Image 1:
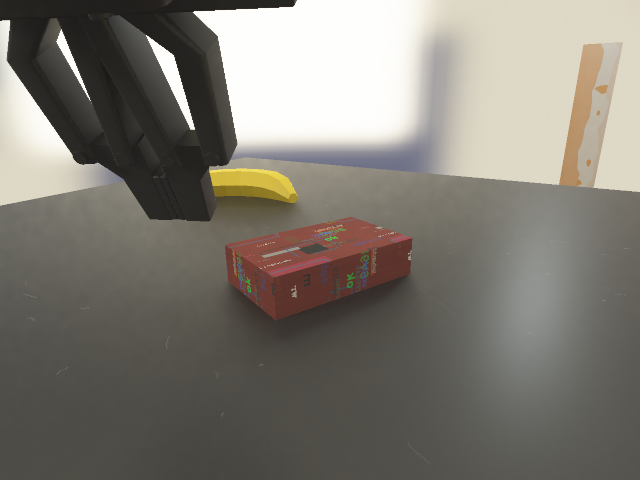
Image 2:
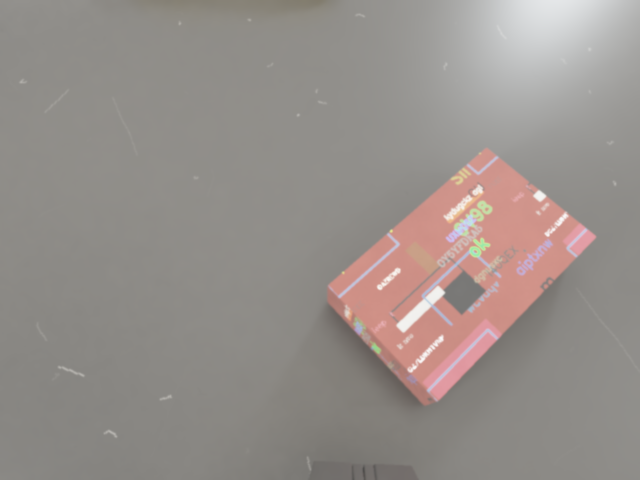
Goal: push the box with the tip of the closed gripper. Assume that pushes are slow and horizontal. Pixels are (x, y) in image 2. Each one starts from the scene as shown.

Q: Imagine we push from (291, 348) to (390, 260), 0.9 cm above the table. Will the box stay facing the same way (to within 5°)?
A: No

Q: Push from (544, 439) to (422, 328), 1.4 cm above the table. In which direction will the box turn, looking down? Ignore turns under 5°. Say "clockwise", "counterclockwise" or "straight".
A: clockwise

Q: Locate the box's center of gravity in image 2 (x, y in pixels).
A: (457, 270)

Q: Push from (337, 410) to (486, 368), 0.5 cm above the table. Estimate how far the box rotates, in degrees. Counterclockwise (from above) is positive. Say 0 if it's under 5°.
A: 33

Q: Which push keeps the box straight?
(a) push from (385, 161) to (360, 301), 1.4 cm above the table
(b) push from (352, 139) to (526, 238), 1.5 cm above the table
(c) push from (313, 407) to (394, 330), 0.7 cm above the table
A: (c)

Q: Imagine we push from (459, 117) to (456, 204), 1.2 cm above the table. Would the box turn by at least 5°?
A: Yes.

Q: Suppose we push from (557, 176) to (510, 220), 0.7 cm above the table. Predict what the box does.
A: It slides along with almost no turn.

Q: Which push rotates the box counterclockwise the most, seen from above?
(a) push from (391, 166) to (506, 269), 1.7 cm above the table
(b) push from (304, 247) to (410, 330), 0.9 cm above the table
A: (b)
